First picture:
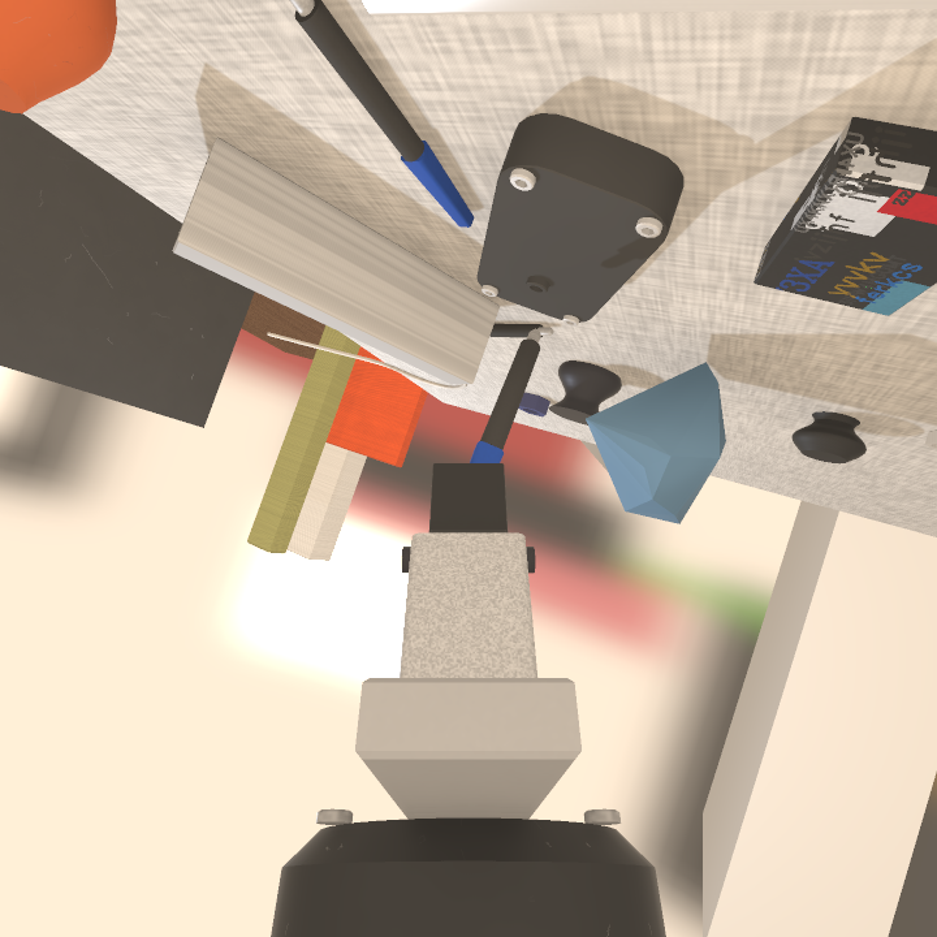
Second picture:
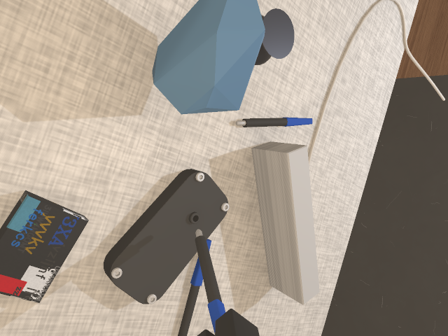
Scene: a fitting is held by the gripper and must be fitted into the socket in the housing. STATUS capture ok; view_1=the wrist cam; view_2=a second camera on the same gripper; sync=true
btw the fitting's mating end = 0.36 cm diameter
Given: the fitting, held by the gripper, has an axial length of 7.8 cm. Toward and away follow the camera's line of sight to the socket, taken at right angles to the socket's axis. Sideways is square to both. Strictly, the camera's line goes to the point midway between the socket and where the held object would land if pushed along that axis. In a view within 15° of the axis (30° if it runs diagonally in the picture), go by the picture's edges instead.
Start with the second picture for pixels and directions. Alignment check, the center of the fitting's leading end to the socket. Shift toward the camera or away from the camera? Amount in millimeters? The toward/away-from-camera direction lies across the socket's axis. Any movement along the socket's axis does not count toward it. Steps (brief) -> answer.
The second picture: tip at (198, 230), socket at (195, 218)
The first picture: tip at (536, 331), socket at (536, 289)
Let g be the gap along the axis, d the offset away from the second picture's camera, and s the offset downward in the second picture
s ≈ 5.5 mm
In the second picture it looks 4.2 mm out along the axis: 0.59 g + 0.81 d - 0.02 s = 4.2
In the first picture it looks 11.3 mm out along the axis: 0.93 g + 0.08 d - 0.36 s = 11.3
Solving: g = 14.7 mm, d = -5.4 mm
So: away, 5.4 mm
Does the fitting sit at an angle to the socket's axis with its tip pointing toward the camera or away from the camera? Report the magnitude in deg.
away, 5 degrees
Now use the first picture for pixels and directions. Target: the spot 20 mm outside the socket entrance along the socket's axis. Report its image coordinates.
(515, 349)
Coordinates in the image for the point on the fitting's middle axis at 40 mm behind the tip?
(497, 430)
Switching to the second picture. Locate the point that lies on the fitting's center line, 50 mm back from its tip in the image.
(216, 310)
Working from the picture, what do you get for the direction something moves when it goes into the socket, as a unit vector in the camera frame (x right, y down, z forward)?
[-0.60, -0.14, 0.79]
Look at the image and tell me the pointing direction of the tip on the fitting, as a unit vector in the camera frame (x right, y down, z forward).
[-0.23, -0.54, 0.81]
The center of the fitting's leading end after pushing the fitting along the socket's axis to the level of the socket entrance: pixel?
(185, 223)
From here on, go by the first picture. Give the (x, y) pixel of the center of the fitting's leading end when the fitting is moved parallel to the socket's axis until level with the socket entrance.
(552, 285)
